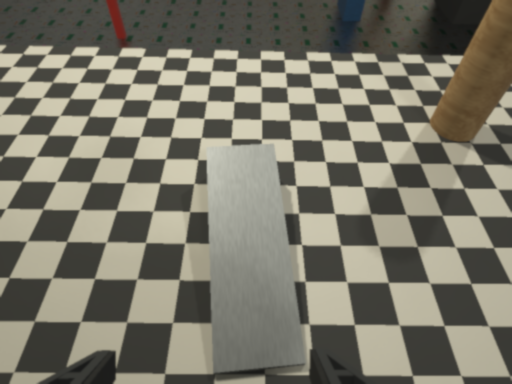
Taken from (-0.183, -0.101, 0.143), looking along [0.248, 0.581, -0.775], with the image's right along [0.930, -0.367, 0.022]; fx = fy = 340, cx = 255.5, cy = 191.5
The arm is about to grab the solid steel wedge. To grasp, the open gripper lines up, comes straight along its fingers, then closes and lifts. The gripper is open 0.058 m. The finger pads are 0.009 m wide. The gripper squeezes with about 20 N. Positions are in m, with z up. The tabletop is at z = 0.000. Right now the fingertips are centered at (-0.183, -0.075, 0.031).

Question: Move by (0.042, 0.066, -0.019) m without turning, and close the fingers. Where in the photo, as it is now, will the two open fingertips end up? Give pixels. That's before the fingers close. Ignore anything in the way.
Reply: (198, 200) and (317, 200)

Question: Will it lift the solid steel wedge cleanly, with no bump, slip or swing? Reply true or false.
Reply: true

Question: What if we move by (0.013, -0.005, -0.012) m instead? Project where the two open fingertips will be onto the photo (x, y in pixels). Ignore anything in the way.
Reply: (170, 374) and (345, 372)
